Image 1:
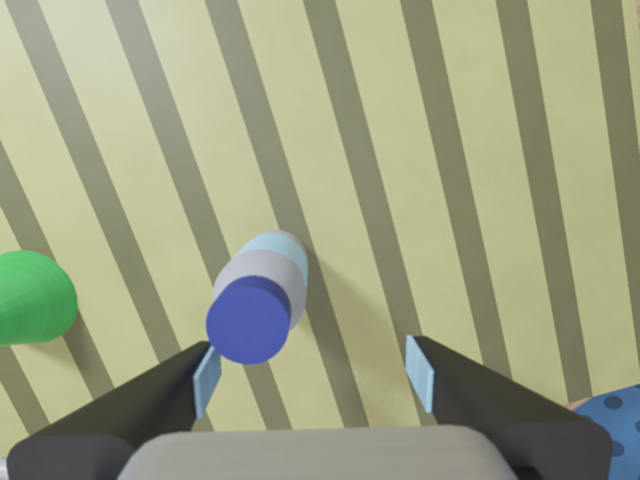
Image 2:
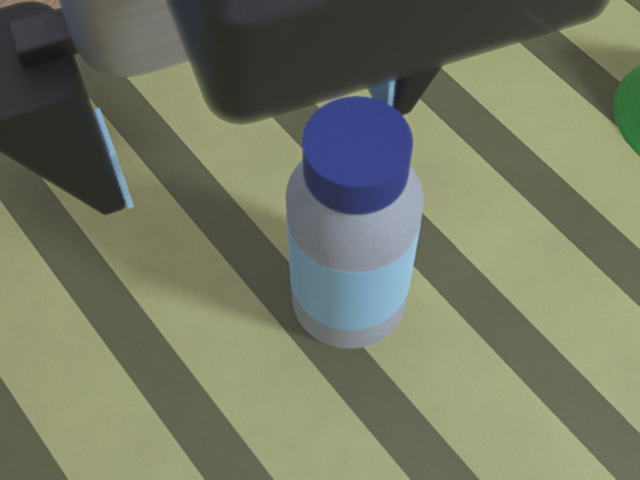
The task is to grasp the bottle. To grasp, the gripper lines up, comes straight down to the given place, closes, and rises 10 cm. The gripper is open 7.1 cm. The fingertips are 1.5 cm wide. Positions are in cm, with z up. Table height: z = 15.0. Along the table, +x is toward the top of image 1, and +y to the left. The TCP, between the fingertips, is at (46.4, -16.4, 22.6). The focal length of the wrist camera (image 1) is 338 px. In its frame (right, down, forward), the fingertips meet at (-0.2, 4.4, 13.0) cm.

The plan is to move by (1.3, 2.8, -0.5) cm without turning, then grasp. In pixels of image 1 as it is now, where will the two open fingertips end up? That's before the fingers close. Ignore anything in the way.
(150, 319) and (333, 315)

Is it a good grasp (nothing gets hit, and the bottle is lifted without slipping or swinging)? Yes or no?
Yes

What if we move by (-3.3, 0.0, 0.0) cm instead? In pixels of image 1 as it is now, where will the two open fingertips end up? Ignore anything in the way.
(225, 433) and (402, 428)

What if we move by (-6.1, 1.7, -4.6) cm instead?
(218, 414) and (347, 411)

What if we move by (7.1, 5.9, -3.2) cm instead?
(94, 169) and (259, 167)

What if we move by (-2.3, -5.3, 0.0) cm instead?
(357, 407) and (533, 402)
